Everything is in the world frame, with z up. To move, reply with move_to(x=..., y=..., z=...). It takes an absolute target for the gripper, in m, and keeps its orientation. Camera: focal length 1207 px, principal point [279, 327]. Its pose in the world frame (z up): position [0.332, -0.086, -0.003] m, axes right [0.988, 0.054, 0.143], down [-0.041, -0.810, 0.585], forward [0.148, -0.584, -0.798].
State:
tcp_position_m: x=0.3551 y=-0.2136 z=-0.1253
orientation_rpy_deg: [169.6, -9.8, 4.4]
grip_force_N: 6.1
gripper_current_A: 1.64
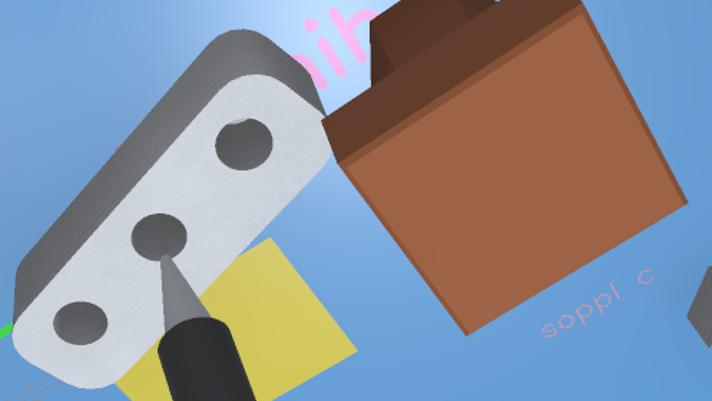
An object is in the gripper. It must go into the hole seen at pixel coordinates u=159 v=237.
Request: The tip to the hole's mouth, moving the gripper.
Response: move_to(x=0.3554, y=-0.2237, z=-0.1490)
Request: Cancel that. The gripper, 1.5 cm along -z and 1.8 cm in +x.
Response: move_to(x=0.3731, y=-0.2136, z=-0.1403)
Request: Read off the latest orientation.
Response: [169.6, -9.8, 4.4]
